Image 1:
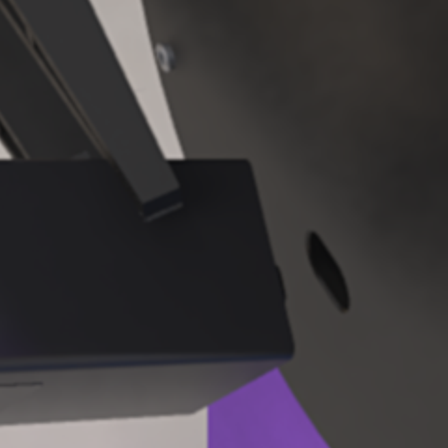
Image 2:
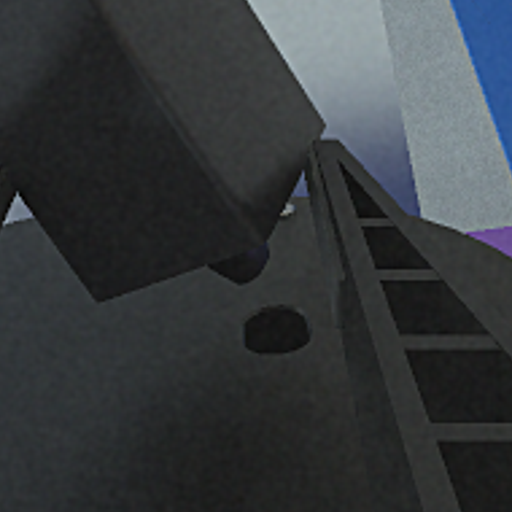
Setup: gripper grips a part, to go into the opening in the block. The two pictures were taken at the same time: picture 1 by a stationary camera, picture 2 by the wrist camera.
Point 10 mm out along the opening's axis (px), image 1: (257, 295)
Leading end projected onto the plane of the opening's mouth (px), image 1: (330, 267)
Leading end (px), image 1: (274, 287)
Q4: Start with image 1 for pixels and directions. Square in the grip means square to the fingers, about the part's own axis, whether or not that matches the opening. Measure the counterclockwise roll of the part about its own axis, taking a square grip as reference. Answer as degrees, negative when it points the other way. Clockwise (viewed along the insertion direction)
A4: -23
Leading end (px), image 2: (253, 268)
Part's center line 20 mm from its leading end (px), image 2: (163, 136)
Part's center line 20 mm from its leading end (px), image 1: (144, 290)
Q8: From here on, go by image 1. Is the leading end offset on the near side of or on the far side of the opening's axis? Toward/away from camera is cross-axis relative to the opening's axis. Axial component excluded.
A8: Near side
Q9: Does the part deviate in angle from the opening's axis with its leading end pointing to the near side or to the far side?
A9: Far side
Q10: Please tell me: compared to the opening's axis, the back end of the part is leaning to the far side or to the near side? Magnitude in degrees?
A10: 20° to the near side
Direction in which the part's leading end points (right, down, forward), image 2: [0.53, 0.81, 0.24]
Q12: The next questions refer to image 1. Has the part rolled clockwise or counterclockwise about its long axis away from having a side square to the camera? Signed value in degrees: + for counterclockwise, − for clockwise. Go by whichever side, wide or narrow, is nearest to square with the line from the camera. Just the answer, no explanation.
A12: 19
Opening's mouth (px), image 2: (276, 328)
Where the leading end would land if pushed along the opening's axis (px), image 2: (260, 327)
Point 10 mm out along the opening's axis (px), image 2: (266, 254)
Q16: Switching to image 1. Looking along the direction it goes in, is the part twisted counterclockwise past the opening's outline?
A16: No.
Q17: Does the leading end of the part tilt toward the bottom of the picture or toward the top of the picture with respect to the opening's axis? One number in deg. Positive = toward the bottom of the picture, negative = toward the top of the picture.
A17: 14
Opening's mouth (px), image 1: (327, 271)
